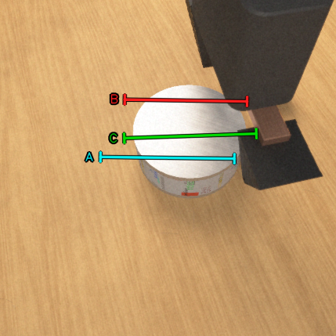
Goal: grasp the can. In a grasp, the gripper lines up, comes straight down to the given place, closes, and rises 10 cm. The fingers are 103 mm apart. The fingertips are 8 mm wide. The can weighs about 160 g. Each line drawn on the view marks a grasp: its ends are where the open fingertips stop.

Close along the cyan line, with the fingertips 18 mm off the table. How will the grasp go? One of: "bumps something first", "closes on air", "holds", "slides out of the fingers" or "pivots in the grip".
bumps something first
